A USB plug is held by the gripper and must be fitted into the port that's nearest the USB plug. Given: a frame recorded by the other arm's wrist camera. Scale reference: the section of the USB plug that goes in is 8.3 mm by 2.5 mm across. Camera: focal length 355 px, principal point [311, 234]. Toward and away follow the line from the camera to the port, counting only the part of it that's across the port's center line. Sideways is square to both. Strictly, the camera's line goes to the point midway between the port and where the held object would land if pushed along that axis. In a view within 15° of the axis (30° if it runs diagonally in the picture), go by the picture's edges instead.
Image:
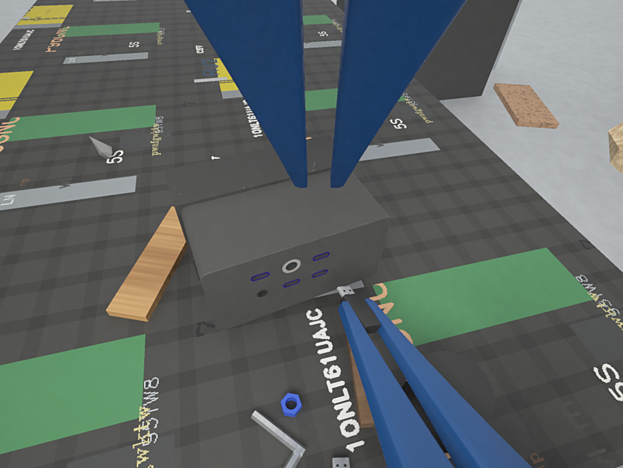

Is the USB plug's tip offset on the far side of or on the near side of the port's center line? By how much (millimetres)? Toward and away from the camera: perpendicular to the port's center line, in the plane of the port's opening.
Near side, 2.3 mm

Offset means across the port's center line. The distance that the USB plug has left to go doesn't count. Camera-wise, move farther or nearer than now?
Farther

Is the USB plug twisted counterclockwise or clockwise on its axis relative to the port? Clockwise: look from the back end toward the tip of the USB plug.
Clockwise

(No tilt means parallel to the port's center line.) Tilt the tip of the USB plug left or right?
Right
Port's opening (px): [321, 256]
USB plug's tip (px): [343, 287]
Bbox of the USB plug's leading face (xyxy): [336, 285, 349, 289]
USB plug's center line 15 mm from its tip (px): [358, 310]
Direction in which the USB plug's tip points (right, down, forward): [-0.42, -0.60, 0.67]
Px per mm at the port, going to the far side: 1.0
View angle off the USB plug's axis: 57 degrees

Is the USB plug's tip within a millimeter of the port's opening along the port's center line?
No
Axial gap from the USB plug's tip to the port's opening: 24.4 mm
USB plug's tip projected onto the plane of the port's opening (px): [321, 253]
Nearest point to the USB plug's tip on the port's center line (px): [341, 291]
